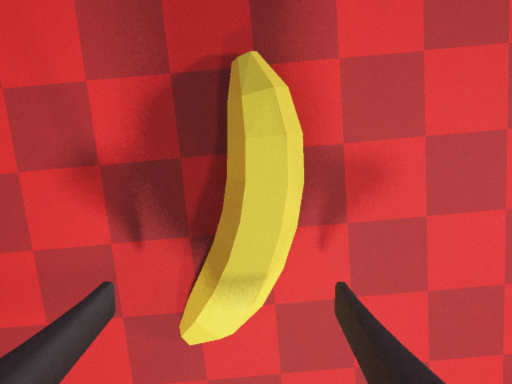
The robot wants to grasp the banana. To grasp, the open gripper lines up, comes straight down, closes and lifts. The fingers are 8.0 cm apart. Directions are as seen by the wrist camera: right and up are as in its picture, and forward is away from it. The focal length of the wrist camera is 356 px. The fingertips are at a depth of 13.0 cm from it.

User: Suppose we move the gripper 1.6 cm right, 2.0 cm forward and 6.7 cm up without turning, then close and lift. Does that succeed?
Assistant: Yes.
